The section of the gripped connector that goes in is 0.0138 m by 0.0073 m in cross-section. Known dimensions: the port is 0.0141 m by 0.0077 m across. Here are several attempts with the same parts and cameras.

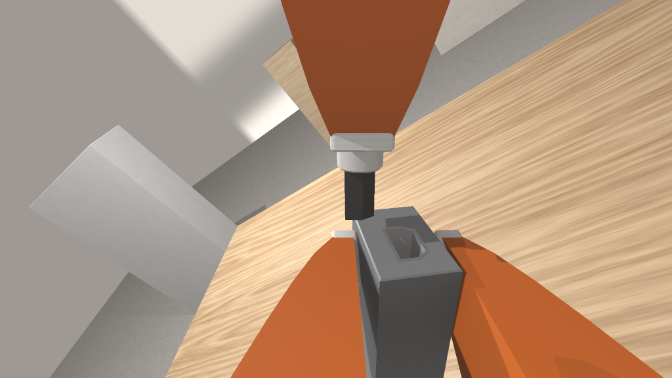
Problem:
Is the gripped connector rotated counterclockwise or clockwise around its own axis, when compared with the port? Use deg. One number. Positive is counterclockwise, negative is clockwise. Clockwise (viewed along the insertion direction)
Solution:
-12.6
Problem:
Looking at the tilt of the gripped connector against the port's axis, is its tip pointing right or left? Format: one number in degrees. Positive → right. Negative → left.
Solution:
0.0
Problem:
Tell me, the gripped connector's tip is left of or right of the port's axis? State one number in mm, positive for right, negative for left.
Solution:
-12.8
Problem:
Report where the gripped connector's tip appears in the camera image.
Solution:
(359, 207)
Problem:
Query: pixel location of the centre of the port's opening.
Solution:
(405, 241)
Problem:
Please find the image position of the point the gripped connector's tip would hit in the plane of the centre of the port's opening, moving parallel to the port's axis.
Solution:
(359, 235)
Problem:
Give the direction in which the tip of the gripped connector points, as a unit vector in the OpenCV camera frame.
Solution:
[0.03, 0.90, 0.43]

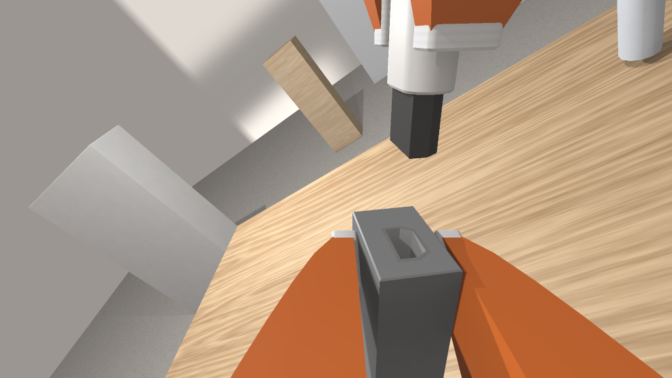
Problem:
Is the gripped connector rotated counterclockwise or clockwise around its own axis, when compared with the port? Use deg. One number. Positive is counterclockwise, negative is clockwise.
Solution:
0.0
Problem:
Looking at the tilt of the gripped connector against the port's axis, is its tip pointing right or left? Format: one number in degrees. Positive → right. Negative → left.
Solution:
0.0
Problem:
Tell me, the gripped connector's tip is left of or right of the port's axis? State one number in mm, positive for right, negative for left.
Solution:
0.0
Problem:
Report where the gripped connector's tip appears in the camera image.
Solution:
(413, 148)
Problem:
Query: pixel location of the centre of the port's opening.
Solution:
(405, 241)
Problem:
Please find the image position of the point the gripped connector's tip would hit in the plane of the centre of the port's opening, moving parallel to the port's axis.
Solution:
(405, 241)
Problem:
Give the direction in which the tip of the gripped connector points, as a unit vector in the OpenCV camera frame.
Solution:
[0.03, 0.90, 0.43]

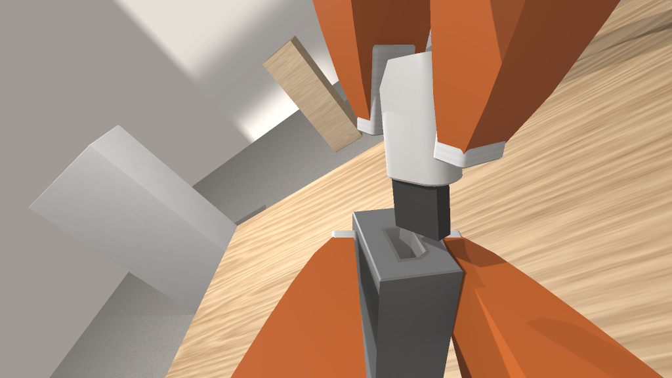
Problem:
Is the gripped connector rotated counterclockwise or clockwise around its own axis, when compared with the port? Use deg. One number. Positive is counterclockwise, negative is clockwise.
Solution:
27.7
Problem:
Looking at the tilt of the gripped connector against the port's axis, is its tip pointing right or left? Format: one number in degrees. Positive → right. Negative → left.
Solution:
8.2
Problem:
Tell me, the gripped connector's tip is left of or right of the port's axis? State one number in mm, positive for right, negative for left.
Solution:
4.8
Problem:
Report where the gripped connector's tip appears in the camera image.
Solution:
(425, 228)
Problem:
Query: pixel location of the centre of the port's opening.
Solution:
(405, 241)
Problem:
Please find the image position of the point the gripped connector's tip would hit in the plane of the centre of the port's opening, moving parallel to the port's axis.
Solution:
(423, 249)
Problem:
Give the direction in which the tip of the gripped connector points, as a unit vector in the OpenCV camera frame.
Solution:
[0.13, 0.94, 0.30]

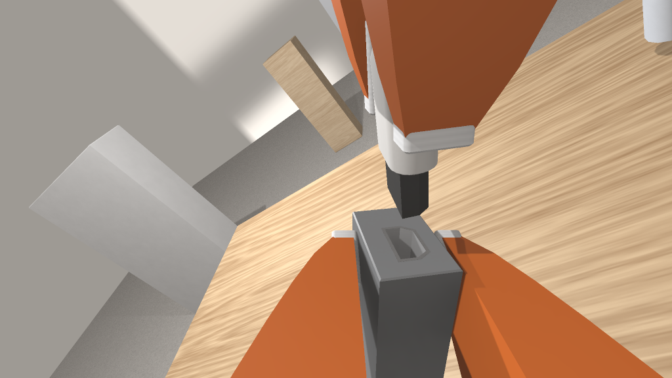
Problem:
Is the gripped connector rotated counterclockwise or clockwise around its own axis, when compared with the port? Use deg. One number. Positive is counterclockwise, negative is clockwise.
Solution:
-1.9
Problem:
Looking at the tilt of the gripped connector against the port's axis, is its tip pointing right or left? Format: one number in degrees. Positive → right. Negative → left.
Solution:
5.3
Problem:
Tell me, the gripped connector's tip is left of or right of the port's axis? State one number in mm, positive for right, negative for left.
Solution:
-0.3
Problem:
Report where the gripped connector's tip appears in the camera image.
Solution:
(408, 199)
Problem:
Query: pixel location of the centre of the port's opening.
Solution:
(405, 241)
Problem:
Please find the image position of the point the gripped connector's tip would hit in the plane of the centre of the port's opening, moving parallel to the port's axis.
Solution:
(404, 238)
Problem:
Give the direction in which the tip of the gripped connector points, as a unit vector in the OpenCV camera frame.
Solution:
[0.16, 0.80, 0.58]

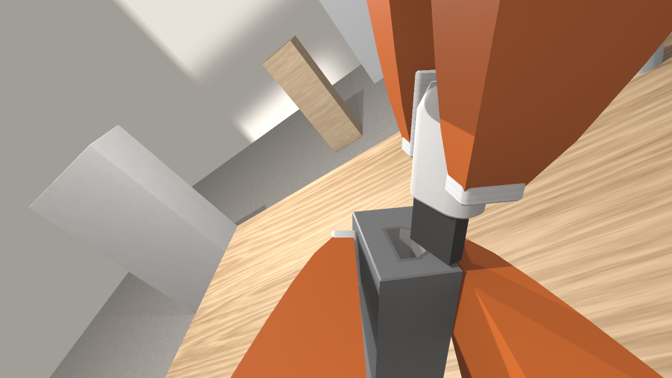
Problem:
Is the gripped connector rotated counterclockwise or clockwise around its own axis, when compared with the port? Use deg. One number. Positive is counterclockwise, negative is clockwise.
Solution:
21.6
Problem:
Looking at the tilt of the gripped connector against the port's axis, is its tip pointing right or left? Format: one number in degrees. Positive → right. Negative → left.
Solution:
0.0
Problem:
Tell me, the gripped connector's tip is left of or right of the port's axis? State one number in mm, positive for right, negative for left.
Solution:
8.6
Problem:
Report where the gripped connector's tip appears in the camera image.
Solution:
(438, 247)
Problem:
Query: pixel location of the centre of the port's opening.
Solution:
(405, 241)
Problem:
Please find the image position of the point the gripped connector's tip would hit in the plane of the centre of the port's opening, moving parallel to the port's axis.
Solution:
(438, 248)
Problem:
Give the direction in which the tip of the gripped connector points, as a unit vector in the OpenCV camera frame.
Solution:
[0.03, 0.90, 0.43]

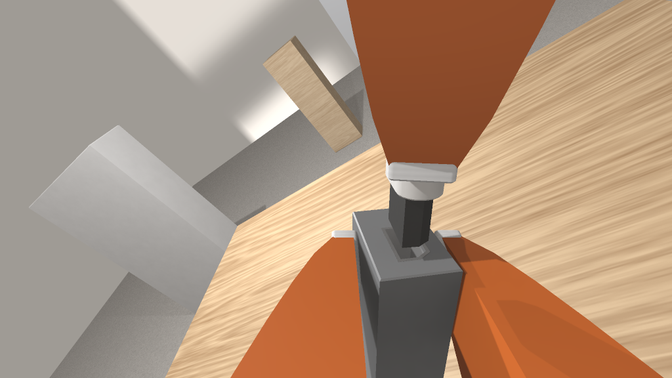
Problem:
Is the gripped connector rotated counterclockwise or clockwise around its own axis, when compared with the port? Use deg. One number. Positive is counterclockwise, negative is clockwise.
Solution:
-3.2
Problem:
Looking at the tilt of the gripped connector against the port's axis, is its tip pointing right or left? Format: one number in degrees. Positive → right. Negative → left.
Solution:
0.0
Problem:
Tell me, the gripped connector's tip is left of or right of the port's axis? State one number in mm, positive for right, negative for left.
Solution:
0.5
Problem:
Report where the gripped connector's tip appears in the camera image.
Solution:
(408, 231)
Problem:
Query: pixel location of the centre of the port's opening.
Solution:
(405, 241)
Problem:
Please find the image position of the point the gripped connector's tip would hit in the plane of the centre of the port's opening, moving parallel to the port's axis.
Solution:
(407, 246)
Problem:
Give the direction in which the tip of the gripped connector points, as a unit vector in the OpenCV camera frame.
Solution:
[0.03, 0.90, 0.43]
